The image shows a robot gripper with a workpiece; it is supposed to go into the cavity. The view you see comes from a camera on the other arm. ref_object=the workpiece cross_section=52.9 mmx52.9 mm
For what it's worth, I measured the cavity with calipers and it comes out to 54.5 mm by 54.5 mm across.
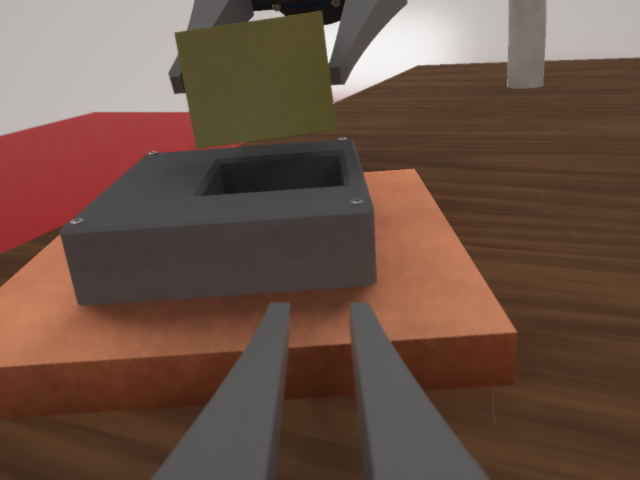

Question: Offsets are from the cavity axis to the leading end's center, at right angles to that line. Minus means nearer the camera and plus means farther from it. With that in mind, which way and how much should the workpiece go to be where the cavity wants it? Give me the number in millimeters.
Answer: -5.6 mm
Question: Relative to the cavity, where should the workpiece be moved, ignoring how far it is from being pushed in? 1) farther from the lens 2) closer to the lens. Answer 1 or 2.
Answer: 2
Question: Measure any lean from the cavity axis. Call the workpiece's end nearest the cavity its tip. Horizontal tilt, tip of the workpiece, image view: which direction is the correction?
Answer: Left
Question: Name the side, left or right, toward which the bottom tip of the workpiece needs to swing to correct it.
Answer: left
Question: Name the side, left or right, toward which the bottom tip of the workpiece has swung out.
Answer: right
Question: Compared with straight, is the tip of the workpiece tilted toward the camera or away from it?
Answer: The tip is tilted 7° toward the camera.
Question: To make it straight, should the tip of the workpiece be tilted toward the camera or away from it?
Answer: The tip should be tilted 7° away from the camera.
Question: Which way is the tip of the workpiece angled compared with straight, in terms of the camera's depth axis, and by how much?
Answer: Toward the camera, 7°
